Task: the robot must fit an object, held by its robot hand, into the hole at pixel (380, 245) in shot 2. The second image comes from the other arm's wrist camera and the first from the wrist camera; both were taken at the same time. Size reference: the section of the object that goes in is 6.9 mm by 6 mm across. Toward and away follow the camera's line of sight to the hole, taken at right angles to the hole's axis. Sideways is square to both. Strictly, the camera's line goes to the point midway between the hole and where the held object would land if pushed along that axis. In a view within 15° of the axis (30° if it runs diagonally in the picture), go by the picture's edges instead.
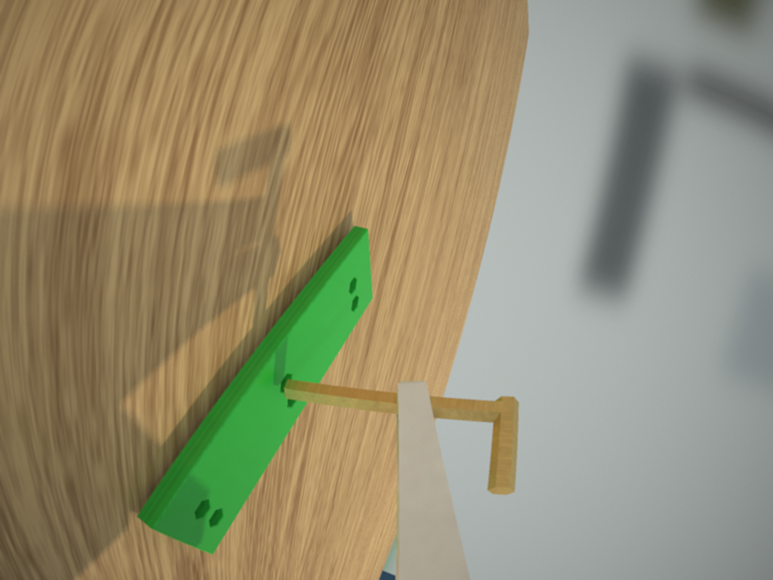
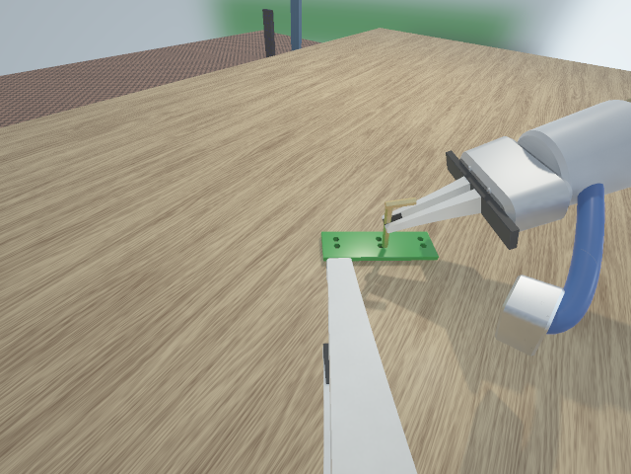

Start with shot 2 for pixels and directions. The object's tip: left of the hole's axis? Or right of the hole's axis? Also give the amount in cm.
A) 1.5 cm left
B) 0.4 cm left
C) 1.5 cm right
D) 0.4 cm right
D
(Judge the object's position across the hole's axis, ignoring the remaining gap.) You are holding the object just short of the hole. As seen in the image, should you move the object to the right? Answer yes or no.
No
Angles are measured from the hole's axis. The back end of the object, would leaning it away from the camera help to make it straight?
Yes
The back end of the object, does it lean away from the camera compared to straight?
No
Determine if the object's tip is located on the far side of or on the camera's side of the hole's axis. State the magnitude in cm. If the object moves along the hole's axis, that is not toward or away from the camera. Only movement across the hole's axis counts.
0.2 cm to the camera's side
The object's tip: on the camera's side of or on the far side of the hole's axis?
camera's side
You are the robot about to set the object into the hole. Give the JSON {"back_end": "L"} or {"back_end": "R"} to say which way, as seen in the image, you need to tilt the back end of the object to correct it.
{"back_end": "R"}
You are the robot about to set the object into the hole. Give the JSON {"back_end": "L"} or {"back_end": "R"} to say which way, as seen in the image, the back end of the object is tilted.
{"back_end": "L"}
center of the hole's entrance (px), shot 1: (286, 383)
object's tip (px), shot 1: (288, 388)
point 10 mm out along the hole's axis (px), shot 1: (312, 394)
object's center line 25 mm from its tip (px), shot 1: (364, 399)
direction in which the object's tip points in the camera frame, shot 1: [-0.97, -0.05, 0.25]
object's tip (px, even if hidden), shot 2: (384, 245)
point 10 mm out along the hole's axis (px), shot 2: (382, 239)
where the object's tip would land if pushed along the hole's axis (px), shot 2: (384, 248)
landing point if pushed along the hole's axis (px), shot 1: (279, 384)
